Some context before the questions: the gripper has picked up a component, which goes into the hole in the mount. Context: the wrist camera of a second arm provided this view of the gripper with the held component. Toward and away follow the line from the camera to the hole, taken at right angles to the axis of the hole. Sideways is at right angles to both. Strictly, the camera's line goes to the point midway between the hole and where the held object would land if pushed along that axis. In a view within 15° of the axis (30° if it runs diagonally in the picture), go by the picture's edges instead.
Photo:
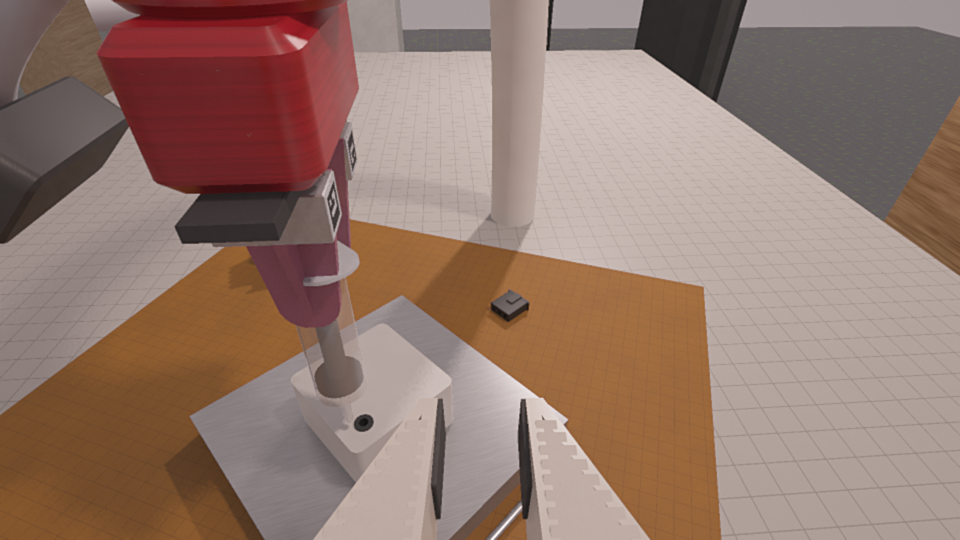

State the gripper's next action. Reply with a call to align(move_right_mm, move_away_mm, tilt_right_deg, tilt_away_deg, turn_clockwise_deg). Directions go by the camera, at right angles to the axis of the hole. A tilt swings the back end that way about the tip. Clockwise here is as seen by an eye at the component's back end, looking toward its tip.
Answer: align(6.1, 0.7, 0, -5, 0)
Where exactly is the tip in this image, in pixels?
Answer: [350, 420]
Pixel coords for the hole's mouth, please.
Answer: [363, 422]
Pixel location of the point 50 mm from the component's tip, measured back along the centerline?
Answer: [331, 344]
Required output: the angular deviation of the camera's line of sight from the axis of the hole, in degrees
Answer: 36.9 deg
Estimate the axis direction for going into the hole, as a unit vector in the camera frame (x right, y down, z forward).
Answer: [-0.01, 0.80, 0.60]
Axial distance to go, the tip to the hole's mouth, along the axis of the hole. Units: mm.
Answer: 5.9 mm
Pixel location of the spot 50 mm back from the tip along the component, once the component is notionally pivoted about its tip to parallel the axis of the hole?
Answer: [332, 351]
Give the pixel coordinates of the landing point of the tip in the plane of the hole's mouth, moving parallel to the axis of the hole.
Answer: [352, 427]
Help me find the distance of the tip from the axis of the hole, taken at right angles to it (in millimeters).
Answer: 6.1 mm
